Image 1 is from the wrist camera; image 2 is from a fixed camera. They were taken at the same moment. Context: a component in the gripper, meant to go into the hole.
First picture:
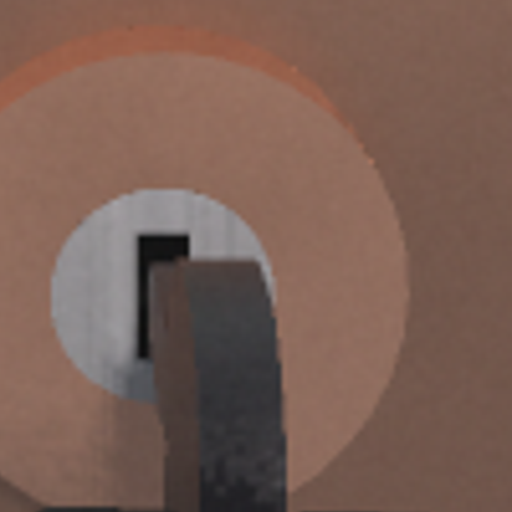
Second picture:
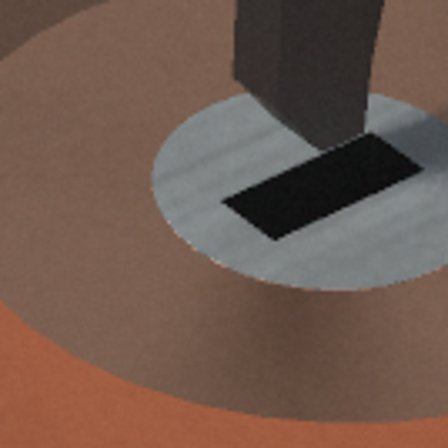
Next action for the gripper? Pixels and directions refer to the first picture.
It's lined up and straight, so slide it straight in.
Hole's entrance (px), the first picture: (162, 297)
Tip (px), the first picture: (169, 308)
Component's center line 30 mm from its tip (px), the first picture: (209, 483)
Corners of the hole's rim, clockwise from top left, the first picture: (135, 233), (190, 233), (188, 359), (135, 360)
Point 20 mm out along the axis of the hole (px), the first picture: (183, 404)
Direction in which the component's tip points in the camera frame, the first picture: [-0.08, -0.27, 0.96]
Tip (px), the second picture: (321, 127)
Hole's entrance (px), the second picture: (323, 186)
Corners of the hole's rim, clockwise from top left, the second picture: (219, 202), (371, 132), (425, 171), (273, 242)
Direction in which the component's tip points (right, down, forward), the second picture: [-0.06, 0.72, 0.69]
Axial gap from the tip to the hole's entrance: 0.003 m
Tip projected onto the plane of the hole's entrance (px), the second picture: (318, 183)
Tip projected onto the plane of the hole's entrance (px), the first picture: (167, 296)
